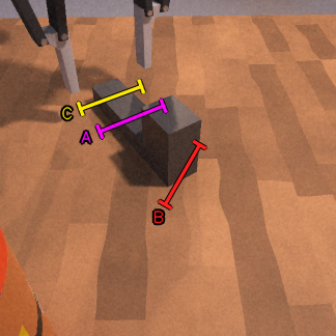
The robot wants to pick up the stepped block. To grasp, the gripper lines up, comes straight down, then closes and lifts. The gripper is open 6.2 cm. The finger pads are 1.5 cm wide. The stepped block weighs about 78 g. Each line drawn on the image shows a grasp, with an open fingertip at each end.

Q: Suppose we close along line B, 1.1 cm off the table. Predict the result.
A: It slips out as the fingers close.
